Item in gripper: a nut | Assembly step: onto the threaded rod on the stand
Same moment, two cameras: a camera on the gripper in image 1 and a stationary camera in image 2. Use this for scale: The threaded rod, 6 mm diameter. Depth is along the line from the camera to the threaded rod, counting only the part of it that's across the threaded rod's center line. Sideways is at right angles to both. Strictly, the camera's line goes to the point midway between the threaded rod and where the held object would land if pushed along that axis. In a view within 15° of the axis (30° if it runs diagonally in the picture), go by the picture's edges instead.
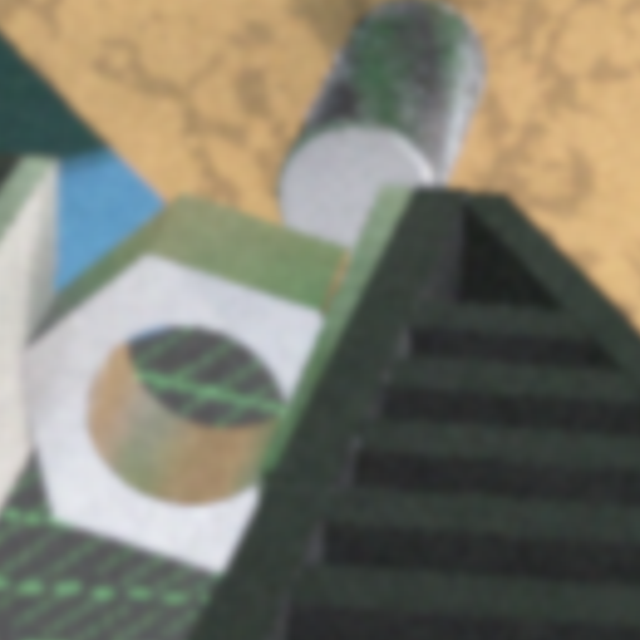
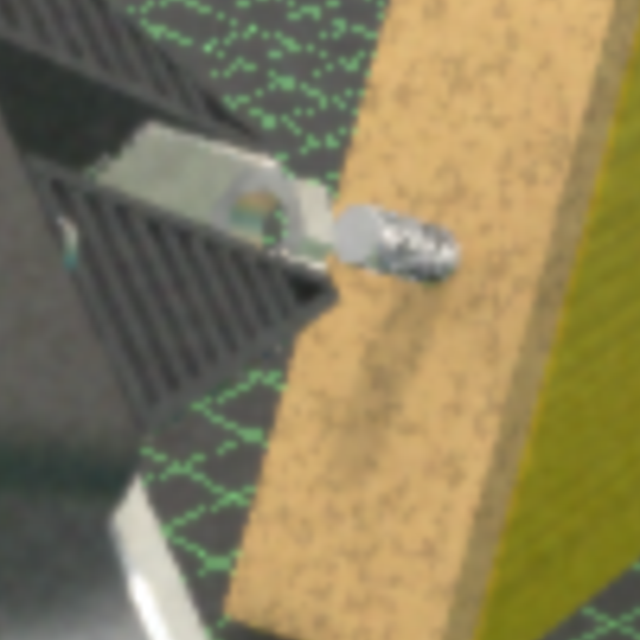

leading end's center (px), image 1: (222, 342)
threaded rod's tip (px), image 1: (355, 197)
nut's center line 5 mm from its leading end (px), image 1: (187, 414)
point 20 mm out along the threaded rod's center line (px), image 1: (235, 467)
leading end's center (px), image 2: (289, 233)
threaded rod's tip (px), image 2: (355, 234)
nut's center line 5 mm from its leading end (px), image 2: (257, 224)
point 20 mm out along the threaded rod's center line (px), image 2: (228, 199)
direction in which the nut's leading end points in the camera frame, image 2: [0.47, 0.16, 0.87]
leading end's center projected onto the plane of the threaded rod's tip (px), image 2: (364, 253)
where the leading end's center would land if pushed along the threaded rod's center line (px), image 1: (296, 192)

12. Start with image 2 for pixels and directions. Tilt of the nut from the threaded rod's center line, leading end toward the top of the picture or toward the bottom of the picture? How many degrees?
0.0 degrees

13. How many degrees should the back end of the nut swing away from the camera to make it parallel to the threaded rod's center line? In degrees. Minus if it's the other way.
0.0

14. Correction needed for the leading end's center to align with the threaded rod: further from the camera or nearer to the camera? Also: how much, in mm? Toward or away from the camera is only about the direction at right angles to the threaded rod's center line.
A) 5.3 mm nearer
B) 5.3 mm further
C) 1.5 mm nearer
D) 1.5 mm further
D

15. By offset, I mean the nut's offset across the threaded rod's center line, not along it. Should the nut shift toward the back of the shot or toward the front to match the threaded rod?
Toward the back
